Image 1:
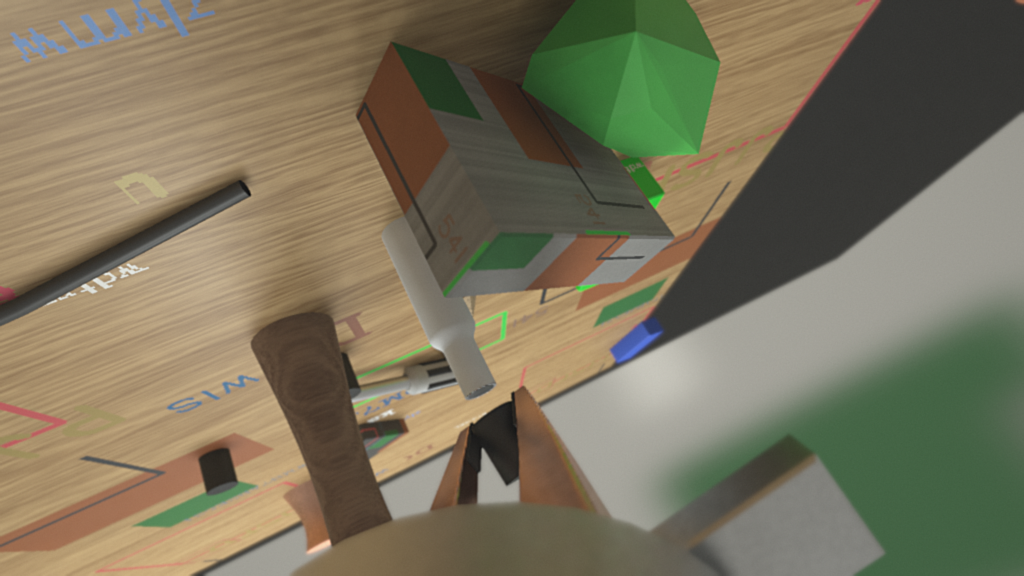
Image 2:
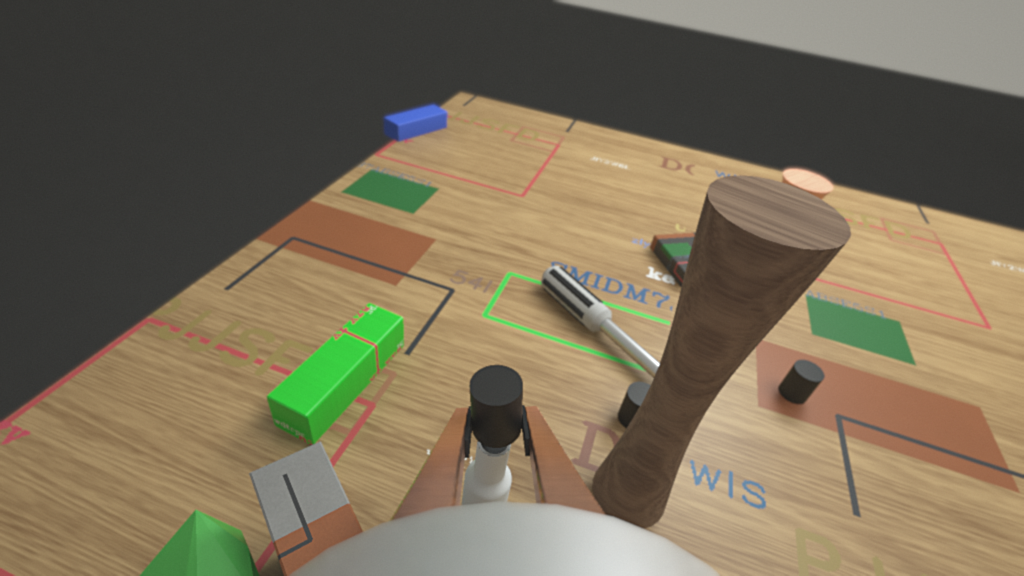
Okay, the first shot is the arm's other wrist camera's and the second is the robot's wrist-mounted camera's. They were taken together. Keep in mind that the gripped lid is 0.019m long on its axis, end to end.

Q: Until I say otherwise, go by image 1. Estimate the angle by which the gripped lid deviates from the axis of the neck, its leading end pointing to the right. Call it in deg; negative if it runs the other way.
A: -6.6
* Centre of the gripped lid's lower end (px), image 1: (492, 414)
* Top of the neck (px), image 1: (481, 391)
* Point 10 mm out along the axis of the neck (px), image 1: (495, 421)
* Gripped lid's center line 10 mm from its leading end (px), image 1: (510, 443)
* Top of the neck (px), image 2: (494, 441)
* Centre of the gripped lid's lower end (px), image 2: (496, 427)
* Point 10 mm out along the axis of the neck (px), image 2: (497, 422)
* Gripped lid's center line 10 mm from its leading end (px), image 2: (496, 405)
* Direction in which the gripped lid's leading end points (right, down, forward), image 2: [-0.01, 0.78, 0.62]
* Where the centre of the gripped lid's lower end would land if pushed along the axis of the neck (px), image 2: (494, 442)
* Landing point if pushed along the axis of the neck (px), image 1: (481, 391)
